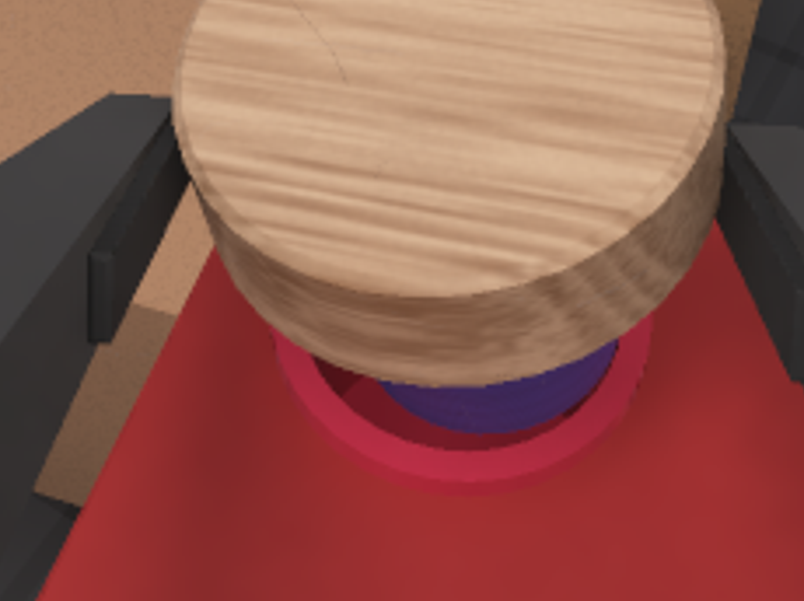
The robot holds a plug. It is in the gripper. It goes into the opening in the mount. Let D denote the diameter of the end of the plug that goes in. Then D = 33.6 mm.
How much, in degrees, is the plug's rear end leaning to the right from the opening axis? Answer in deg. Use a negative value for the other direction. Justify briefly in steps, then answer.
Leading end at (488, 309)
30 mm back along its center line: (456, 129)
If it were straight, that would be at (505, 128)
The difference has a component of 48.4 px to the left
At about 11.21 px/mm, that's 48.4 / 11.21 = 4.3 mm
Its rear end leans asin(4.3 / 30) = 8° that way, so its leading end points to the right
Answer: -8

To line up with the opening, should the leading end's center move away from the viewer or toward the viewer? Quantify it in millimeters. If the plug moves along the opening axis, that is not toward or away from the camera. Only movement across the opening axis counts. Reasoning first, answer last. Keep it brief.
Leading end at (488, 309), opening at (460, 297)
Gap along the axis ≈ 3.5 mm
Pushed straight in, it lands at (486, 327)
Its miss has a component of 27.3 px toward the viewer
Scale that way ≈ 8.5 px/mm
Offset = 27.3 / 8.5 = 3.2 mm
Answer: 3.2 mm away
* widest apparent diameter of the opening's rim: 323 px
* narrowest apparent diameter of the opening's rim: 284 px
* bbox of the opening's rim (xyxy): [299, 164, 621, 451]
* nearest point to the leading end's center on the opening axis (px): (461, 278)
